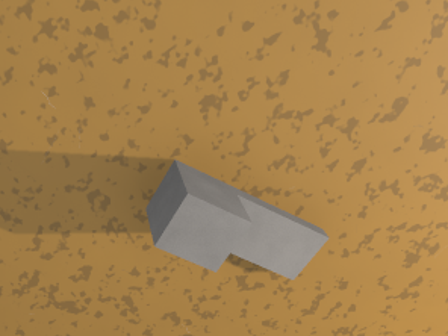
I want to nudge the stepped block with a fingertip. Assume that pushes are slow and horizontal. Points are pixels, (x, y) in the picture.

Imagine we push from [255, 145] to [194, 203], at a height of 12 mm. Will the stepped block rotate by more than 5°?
Yes
